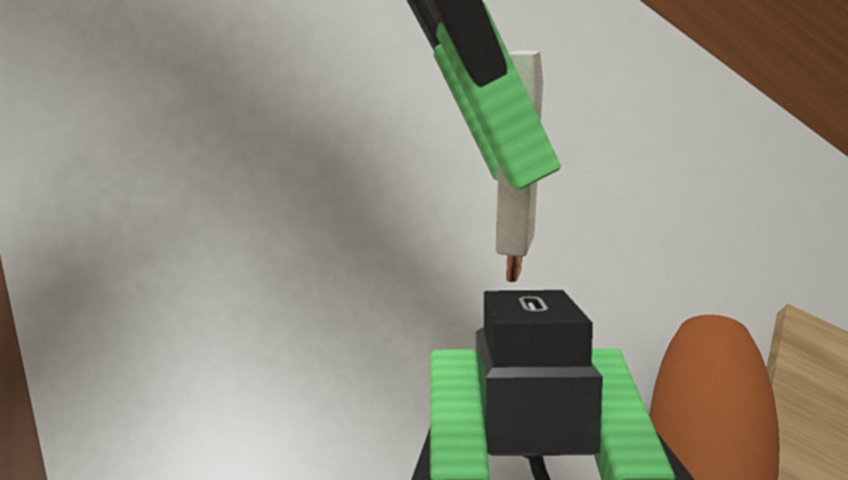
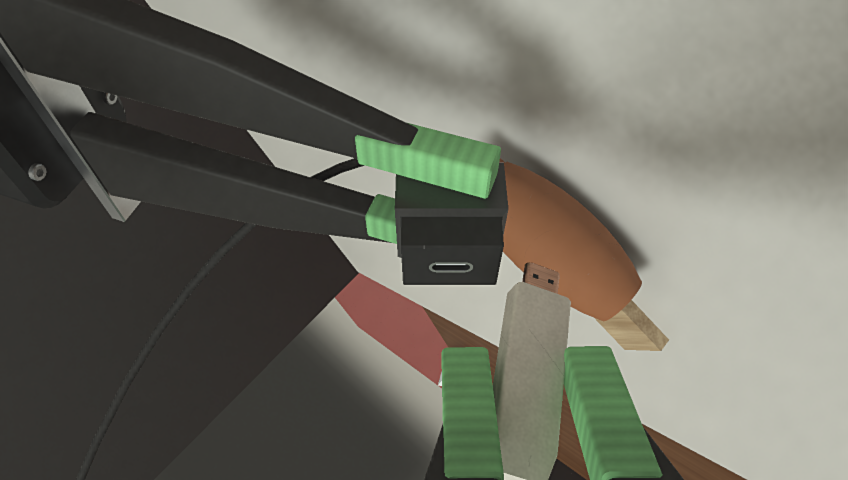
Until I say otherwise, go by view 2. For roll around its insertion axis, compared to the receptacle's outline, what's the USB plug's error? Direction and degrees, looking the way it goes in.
Clockwise 17°

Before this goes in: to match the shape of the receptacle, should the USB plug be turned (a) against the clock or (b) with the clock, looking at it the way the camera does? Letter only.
a

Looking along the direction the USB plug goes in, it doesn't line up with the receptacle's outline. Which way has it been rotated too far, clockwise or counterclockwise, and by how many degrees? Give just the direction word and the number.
clockwise 17

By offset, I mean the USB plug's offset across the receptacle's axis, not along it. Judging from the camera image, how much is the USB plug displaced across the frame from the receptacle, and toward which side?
20.3 mm toward the right

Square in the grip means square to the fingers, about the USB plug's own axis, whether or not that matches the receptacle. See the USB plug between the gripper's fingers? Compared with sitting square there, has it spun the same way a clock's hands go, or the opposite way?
It has spun the same way as a clock's hands, by 18°.

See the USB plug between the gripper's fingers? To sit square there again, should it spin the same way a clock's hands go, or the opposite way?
It should spin the opposite way to a clock's hands, by 18°.

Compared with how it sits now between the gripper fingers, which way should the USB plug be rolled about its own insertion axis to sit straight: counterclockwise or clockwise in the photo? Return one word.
counterclockwise

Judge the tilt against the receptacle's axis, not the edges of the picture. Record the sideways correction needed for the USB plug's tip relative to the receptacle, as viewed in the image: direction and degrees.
Left, 12°
